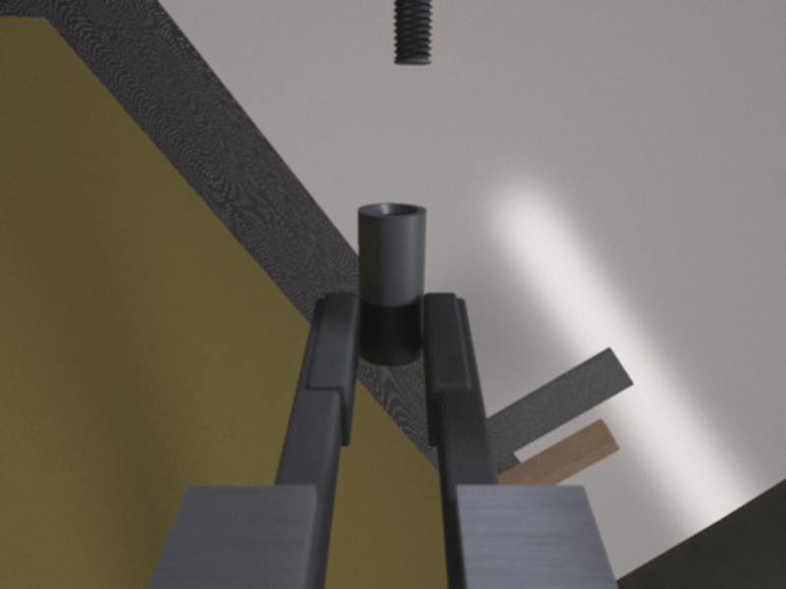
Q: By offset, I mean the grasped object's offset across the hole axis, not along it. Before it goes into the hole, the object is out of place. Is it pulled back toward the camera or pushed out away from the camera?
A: Pulled back

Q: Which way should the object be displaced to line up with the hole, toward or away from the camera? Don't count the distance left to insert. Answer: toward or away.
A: away

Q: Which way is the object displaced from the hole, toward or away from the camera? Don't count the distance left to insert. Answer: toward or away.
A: toward

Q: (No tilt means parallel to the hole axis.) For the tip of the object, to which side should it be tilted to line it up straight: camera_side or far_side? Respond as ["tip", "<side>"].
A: ["tip", "far_side"]

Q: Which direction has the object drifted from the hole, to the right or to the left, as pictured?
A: It has drifted to the right.

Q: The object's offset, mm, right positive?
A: 4 mm

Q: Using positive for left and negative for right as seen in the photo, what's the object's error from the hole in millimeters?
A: -4 mm
